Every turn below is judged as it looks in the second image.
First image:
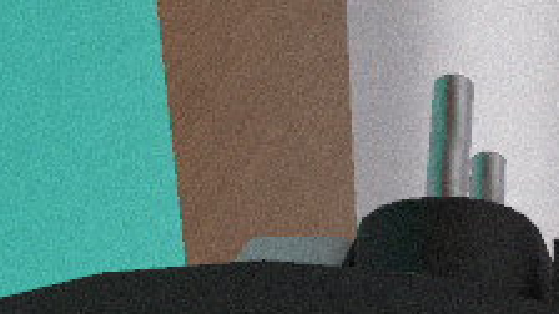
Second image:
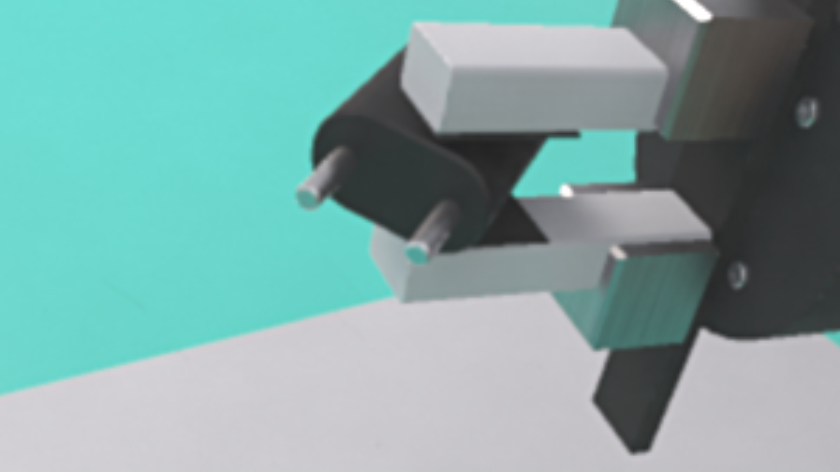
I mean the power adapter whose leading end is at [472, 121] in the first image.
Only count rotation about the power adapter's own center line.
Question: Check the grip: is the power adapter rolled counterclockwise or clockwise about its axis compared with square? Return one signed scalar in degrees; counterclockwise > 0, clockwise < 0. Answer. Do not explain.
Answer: -8
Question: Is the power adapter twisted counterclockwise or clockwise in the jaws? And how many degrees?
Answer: clockwise, 8°
